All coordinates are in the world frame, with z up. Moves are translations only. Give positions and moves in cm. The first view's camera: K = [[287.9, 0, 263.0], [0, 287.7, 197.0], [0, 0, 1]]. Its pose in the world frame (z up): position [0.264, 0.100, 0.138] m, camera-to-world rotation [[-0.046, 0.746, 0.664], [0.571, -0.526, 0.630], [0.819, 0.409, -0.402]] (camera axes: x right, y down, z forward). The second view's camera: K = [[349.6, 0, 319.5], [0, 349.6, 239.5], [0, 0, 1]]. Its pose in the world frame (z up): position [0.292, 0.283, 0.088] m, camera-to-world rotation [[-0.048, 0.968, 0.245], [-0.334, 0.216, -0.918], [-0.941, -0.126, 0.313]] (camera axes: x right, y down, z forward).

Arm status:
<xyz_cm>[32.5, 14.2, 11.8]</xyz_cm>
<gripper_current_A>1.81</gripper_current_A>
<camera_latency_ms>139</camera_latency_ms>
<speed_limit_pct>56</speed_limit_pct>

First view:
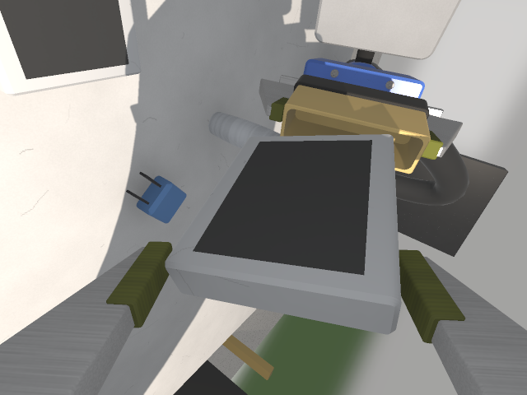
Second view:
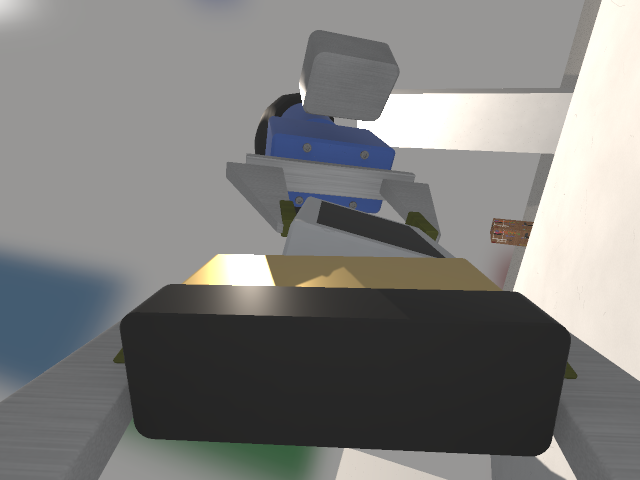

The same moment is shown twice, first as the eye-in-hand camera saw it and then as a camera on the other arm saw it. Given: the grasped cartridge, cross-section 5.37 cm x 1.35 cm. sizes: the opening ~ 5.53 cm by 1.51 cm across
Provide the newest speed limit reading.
56%
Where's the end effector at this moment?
[32.5, 14.2, 11.8]
